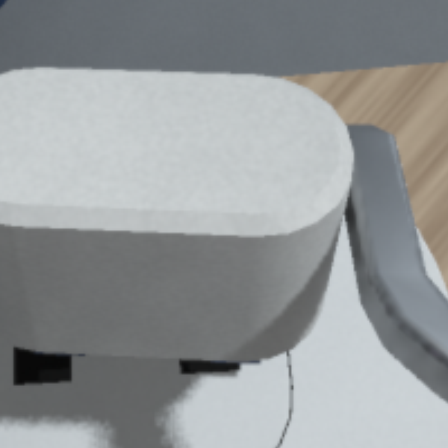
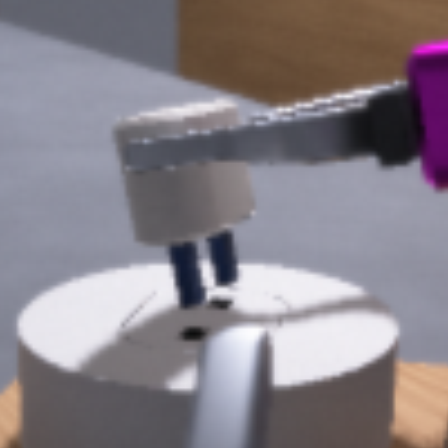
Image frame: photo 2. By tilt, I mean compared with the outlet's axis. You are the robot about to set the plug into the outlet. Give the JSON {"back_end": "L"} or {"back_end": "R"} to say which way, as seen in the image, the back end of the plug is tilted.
{"back_end": "L"}

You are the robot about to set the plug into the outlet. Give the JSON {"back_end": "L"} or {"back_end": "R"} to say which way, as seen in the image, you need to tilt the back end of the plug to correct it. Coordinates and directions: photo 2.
{"back_end": "R"}

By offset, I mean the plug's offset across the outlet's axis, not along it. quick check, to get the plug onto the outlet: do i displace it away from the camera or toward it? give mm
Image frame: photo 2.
toward the camera, 3.4 mm

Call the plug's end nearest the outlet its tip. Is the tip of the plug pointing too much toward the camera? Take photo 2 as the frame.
Yes

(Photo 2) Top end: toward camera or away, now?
away

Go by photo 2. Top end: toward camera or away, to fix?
toward

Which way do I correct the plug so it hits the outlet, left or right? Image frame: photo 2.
left

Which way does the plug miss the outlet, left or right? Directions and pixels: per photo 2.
right
